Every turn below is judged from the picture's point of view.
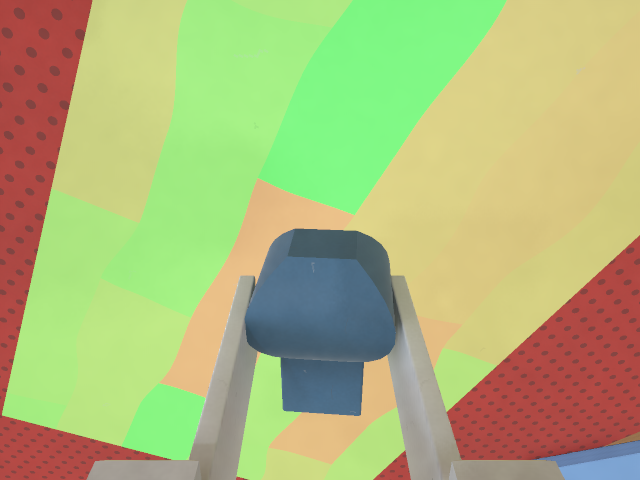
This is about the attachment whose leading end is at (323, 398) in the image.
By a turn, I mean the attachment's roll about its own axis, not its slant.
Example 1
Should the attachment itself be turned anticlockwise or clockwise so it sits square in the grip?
Anticlockwise
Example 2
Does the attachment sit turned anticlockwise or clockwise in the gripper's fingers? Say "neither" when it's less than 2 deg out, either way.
Clockwise
